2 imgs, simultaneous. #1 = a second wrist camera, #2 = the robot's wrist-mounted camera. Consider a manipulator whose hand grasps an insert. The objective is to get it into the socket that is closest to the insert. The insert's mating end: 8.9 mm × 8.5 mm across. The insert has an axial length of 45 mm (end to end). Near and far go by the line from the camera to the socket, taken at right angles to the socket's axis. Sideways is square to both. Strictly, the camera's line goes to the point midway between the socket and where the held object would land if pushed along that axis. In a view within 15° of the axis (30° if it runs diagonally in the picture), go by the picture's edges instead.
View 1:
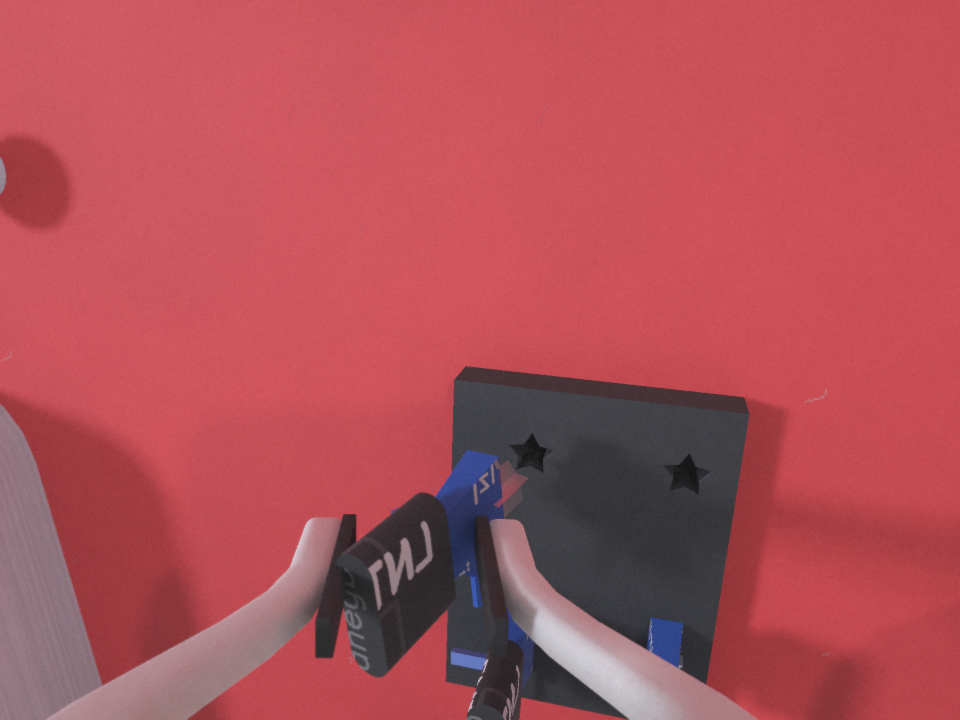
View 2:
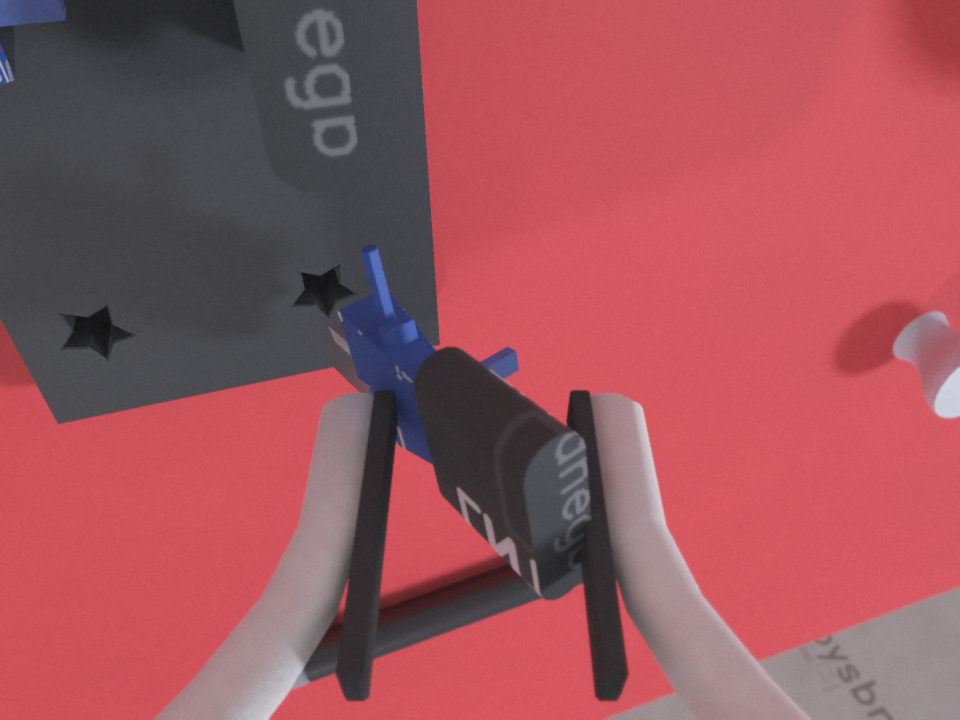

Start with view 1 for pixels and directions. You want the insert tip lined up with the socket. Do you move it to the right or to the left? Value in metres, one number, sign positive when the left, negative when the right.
-0.0020
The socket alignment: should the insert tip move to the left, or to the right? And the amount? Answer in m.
0.0020 m right
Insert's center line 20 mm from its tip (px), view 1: x=454, y=531
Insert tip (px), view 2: x=350, y=337
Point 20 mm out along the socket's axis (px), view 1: x=513, y=497
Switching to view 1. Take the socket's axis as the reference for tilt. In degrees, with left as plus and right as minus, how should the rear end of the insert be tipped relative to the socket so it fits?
-16°
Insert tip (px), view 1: x=510, y=479
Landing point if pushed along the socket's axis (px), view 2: x=336, y=288
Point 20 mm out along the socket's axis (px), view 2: x=343, y=372
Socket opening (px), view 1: x=531, y=454
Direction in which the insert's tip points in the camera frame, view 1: [0.53, -0.34, 0.78]
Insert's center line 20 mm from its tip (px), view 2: x=425, y=403
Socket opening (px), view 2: x=322, y=291
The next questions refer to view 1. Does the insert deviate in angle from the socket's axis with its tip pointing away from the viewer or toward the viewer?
Toward
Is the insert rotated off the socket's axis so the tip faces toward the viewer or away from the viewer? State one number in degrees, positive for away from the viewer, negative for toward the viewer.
-12
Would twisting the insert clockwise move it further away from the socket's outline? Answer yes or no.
No
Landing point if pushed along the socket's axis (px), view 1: x=521, y=453
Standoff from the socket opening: 0.0127 m
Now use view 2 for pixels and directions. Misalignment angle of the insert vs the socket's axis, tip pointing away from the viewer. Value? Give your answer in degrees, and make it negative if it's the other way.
5
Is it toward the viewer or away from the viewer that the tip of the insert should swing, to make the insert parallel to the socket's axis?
Toward
